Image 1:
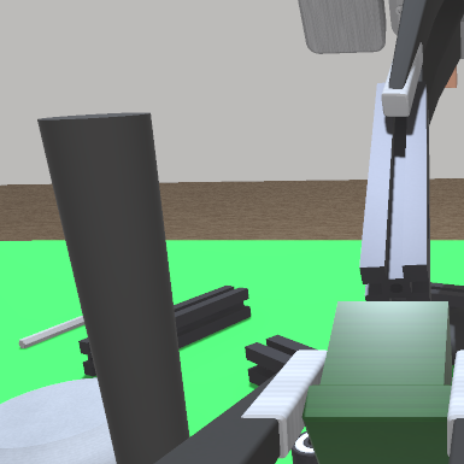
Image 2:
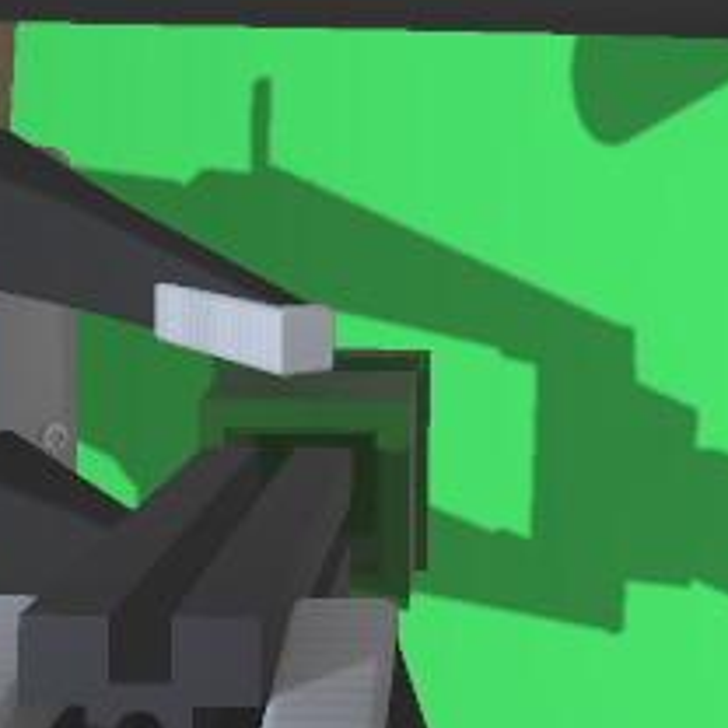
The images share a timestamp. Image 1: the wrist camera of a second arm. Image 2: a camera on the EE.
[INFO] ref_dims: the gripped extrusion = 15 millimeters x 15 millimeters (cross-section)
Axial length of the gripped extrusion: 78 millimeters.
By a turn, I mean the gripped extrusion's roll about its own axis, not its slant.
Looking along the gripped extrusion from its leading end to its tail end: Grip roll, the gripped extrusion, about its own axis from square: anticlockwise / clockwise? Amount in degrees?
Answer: 0.0°
